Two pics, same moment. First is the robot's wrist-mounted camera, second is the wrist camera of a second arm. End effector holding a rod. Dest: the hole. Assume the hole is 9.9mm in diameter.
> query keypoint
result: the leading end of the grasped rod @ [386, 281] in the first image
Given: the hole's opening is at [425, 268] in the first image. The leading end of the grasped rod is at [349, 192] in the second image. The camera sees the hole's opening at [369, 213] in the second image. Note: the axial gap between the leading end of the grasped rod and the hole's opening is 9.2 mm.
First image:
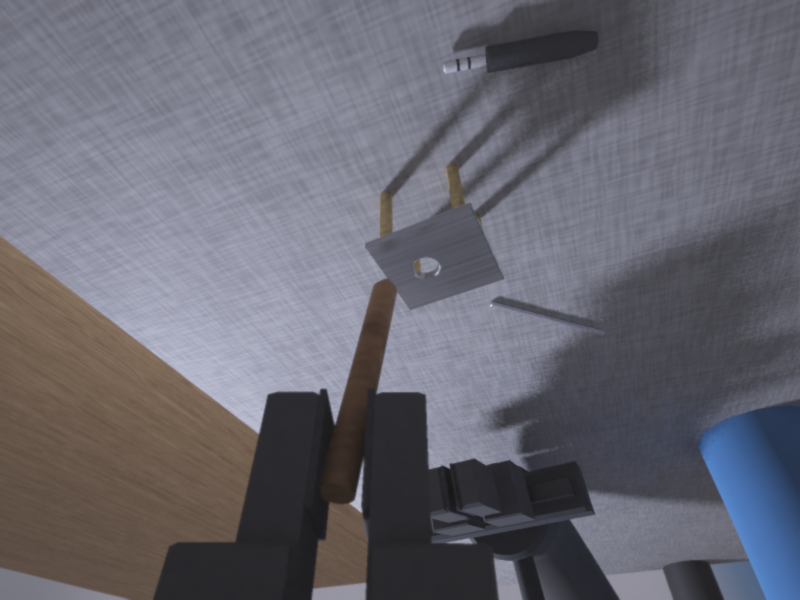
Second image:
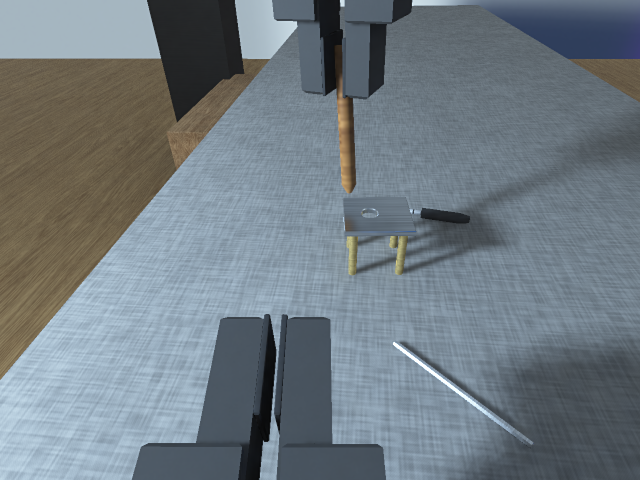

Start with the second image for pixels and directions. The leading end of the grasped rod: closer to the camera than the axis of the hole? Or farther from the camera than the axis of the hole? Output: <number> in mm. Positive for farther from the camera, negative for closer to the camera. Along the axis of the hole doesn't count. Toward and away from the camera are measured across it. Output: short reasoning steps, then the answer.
The second image: tip at [349, 192], hole at [369, 213]
The first image: tip at [386, 281], hole at [425, 268]
Let g be the gap along the axis, d the offset away from the second image's camera, and s the offset to the right in the second image
s ≈ -12.5 mm
In the second image it looks 11.6 mm out along the axis: 0.84 g + 0.55 d + 0.02 s = 11.6
In the first image it looks 3.5 mm out along the axis: 0.69 g - 0.7 d - 0.19 s = 3.5
Solving: g = 9.2 mm, d = 7.5 mm
Answer: 7.5
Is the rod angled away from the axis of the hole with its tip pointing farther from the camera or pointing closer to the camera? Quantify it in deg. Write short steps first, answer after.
If it were straight, the rod would be seen about 60° from end-on
It's seen about 71° from end-on
Its rear end leans 71 - 60 = 11° farther from the camera, so its tip points closer to the camera
Answer: 11° closer
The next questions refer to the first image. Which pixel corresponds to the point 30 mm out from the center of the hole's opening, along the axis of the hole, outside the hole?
[430, 331]
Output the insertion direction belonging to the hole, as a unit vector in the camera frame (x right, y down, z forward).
[-0.02, -0.73, 0.68]
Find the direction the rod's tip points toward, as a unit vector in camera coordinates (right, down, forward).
[0.12, -0.62, 0.77]
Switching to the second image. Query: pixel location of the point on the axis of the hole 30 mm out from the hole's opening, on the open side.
[372, 167]
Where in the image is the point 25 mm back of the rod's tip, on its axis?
[347, 150]
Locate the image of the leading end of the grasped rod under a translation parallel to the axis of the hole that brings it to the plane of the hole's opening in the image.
[349, 205]
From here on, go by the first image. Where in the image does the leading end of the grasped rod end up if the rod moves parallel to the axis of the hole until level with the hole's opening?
[386, 263]
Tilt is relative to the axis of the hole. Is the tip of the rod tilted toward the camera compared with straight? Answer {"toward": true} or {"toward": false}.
{"toward": false}
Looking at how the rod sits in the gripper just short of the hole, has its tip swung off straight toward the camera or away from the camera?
Its tip has swung 9° away from the camera.
